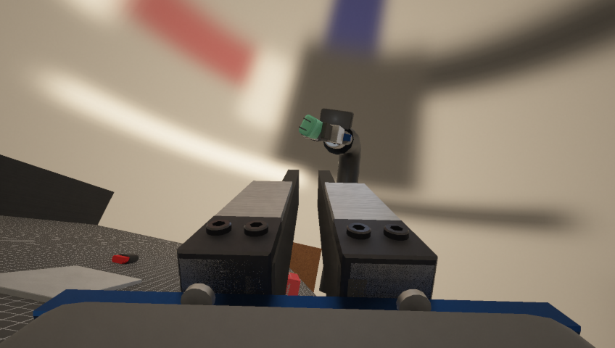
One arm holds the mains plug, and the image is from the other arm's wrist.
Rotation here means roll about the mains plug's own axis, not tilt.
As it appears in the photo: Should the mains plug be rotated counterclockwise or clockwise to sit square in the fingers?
Counterclockwise
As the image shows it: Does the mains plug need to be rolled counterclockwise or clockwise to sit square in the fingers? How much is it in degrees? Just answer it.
Counterclockwise, 20 deg
